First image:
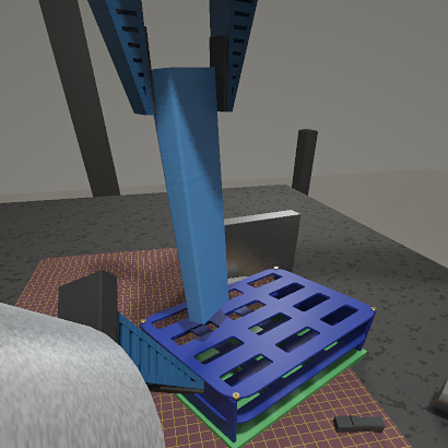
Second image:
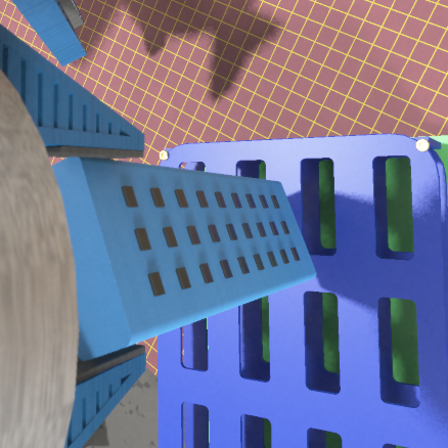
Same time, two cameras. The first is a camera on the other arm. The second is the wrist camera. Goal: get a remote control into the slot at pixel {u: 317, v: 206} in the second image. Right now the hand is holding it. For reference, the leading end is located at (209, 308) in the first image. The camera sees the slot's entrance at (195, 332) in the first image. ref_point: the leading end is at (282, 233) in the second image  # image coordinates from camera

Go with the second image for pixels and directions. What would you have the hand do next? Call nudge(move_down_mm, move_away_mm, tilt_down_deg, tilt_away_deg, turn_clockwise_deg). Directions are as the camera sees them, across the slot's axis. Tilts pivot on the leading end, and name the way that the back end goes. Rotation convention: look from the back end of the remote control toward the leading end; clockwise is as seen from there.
nudge(-8.0, -9.9, 3, 2, 22)
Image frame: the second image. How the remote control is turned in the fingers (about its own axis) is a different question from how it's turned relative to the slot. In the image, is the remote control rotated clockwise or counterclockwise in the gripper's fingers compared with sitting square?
counterclockwise
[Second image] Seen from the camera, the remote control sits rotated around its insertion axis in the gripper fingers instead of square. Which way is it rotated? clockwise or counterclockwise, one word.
counterclockwise
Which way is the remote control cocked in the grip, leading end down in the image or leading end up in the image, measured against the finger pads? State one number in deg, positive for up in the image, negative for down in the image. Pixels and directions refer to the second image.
-3
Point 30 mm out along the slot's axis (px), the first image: (192, 298)
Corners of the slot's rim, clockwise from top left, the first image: (169, 338), (209, 320), (220, 327), (179, 346)
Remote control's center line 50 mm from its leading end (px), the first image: (202, 240)
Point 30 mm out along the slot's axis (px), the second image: (294, 209)
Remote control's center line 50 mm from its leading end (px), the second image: (231, 238)
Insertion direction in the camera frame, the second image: [0.49, 0.06, 0.87]
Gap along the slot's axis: 21.2 mm
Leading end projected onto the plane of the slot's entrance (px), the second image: (300, 228)
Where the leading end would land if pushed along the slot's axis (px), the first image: (211, 332)
